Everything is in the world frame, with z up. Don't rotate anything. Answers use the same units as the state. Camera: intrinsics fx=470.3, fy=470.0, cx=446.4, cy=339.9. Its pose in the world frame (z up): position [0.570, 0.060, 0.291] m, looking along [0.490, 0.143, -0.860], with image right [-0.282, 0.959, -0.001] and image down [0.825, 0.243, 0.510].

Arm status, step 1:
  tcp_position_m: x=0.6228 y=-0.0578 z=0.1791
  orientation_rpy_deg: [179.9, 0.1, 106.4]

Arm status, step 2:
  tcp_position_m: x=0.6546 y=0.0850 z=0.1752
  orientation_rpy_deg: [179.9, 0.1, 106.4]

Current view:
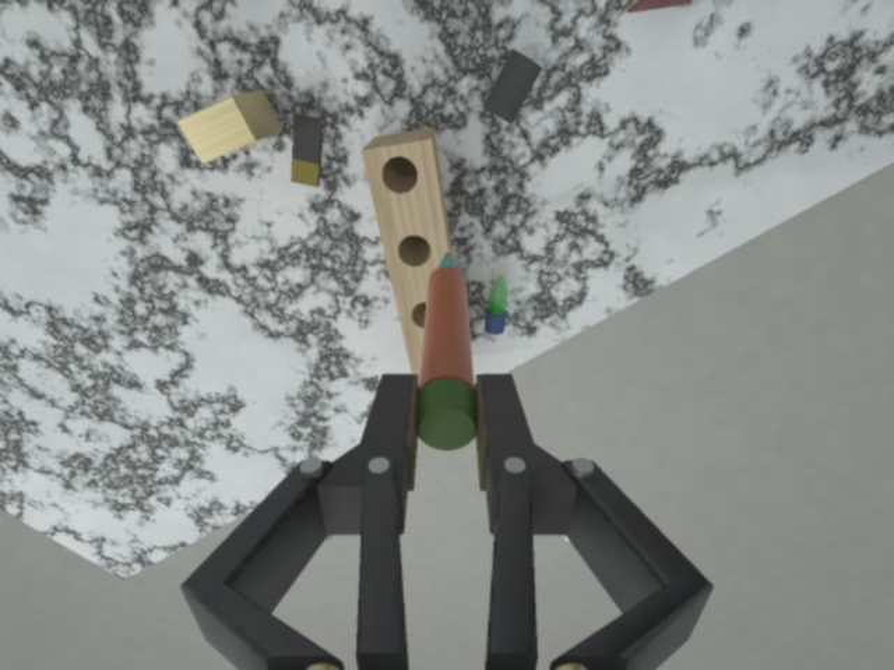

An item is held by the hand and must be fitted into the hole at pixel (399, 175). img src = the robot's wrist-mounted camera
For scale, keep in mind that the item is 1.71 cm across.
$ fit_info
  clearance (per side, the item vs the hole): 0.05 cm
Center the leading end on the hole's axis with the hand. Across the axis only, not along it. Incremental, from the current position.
x=-0.0296 y=-0.0332 z=0.0000
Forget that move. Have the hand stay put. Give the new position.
x=0.6546 y=0.0850 z=0.1752
